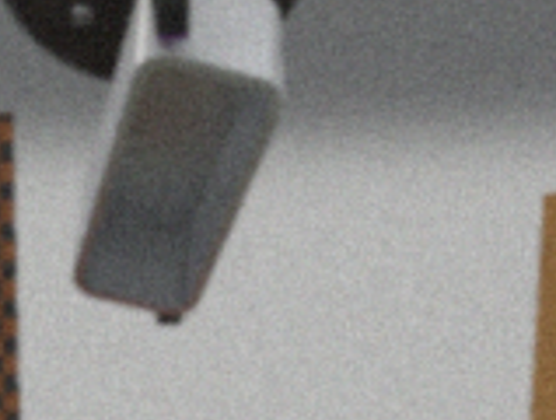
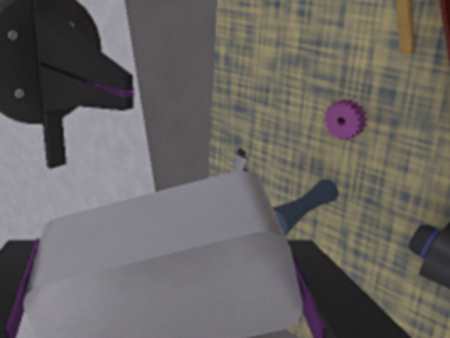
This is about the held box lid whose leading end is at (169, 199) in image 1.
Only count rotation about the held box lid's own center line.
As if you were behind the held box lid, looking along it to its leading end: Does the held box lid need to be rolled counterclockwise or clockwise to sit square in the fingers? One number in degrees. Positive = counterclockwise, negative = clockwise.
-16

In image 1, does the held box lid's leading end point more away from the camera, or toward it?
toward

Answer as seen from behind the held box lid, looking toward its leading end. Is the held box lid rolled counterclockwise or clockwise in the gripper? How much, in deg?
16° counterclockwise
